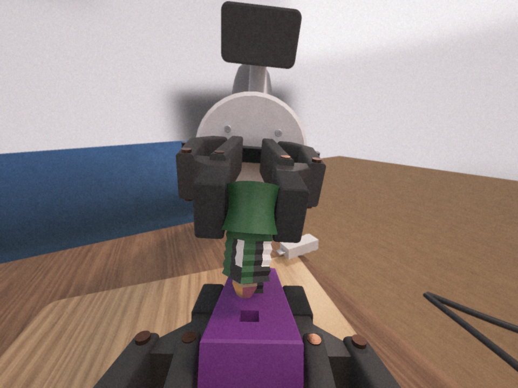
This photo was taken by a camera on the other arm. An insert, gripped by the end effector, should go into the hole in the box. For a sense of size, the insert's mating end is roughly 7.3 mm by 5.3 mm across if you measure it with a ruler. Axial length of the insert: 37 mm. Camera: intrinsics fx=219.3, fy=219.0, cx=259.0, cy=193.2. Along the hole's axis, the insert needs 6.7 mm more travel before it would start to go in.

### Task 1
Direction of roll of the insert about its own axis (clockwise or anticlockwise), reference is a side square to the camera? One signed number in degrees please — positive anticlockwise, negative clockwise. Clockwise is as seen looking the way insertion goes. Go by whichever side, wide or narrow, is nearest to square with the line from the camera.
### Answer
31
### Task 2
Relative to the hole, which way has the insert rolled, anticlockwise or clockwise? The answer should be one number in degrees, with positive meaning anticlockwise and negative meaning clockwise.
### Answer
32
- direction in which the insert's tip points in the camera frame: [-0.08, 0.99, -0.13]
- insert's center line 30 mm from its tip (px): (250, 207)
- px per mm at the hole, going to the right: 3.0
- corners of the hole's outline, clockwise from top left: (240, 310), (258, 310), (259, 322), (239, 321)
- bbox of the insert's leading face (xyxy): [236, 293, 250, 298]
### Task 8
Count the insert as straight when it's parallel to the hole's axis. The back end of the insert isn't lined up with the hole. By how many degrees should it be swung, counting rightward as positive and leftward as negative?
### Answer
-3°
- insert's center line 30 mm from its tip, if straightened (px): (246, 206)
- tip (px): (243, 296)
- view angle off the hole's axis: 66°
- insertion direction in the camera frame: [-0.03, 1.00, -0.09]
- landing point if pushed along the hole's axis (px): (242, 317)
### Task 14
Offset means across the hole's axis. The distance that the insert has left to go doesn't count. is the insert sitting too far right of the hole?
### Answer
no
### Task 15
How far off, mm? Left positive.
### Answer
2.3 mm
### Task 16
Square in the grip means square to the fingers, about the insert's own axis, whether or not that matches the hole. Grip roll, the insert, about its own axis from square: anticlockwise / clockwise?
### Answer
anticlockwise
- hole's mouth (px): (249, 315)
